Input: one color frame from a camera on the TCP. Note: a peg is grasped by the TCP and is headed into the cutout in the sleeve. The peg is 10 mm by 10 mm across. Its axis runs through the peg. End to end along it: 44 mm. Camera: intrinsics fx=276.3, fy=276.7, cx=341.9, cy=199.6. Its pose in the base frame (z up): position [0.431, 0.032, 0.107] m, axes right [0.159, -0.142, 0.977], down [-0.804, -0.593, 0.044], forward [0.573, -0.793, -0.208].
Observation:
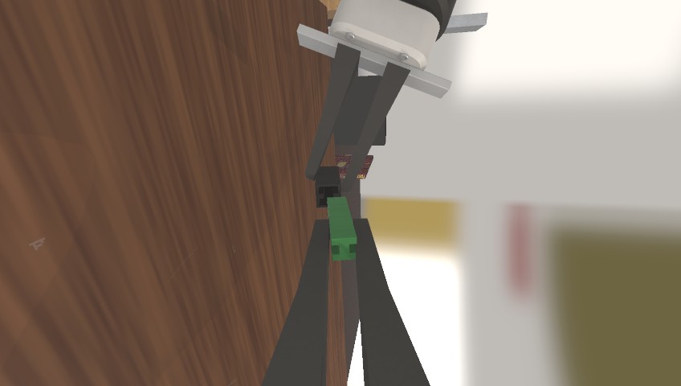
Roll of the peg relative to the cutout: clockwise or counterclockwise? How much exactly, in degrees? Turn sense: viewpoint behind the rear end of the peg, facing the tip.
0°
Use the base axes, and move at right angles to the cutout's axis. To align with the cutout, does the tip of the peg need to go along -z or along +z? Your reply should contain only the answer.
-z
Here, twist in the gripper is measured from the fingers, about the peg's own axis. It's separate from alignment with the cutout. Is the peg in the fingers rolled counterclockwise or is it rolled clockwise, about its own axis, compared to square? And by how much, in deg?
0°
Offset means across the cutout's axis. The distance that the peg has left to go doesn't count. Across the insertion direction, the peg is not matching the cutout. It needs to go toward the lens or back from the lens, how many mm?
Toward the lens, 3.0 mm.
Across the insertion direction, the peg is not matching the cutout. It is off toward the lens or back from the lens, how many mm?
Back from the lens, 3.0 mm.
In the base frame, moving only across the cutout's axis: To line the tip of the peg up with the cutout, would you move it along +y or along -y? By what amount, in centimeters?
+y, 0.31 cm
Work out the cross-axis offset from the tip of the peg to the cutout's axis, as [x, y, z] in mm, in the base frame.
[0.6, 3.1, -4.1]
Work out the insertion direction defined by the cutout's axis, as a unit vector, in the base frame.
[0.83, -0.50, -0.26]
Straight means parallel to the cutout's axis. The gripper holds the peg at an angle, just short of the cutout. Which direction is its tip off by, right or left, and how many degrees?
Left, 2 degrees
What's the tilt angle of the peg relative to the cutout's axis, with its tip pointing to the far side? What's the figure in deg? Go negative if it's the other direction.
0
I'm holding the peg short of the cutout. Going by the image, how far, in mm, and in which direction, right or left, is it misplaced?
4.2 mm, right
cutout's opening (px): [328, 196]
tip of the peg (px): [336, 205]
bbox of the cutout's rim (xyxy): [317, 186, 338, 205]
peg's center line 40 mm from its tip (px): [343, 243]
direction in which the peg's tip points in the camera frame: [-0.09, -0.37, 0.92]
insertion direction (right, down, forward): [-0.05, -0.38, 0.92]
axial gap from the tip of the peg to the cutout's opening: 0.69 cm
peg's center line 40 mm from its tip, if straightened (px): [339, 244]
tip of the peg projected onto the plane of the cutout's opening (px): [336, 200]
